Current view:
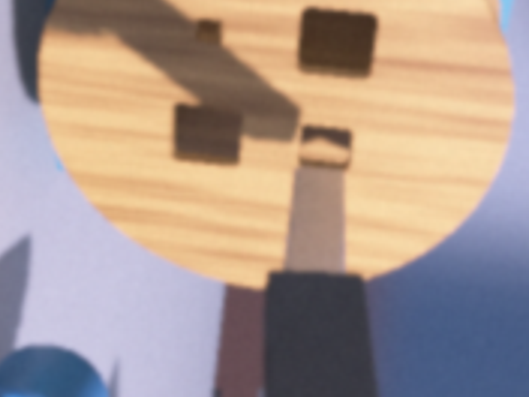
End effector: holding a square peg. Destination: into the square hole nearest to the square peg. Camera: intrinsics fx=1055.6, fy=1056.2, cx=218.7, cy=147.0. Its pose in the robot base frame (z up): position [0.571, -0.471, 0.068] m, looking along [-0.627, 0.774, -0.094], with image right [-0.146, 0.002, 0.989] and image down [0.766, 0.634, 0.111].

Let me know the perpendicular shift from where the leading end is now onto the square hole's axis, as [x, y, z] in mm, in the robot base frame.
[0.0, 0.1, 0.3]

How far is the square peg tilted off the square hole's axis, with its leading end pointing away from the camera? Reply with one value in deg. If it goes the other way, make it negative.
11

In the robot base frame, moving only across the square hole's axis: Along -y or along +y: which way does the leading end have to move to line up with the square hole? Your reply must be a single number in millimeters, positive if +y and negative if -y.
0.1

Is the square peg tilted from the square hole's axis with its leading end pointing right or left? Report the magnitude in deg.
left, 1°

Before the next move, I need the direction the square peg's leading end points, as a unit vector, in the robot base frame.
[-0.89, 0.46, -0.02]

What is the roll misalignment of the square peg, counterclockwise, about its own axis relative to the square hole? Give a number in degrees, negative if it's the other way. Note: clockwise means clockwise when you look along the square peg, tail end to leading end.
1

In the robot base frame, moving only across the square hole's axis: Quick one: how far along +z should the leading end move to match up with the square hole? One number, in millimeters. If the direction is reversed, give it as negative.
0.3
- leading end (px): (318, 191)
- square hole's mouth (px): (324, 148)
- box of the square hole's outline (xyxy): [296, 124, 353, 172]
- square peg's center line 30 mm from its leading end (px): (313, 268)
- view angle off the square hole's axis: 35°
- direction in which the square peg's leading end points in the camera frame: [0.11, -0.40, 0.91]
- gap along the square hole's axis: 14.9 mm
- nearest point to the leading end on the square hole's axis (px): (319, 191)
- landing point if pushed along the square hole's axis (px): (323, 148)
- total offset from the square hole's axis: 0.3 mm
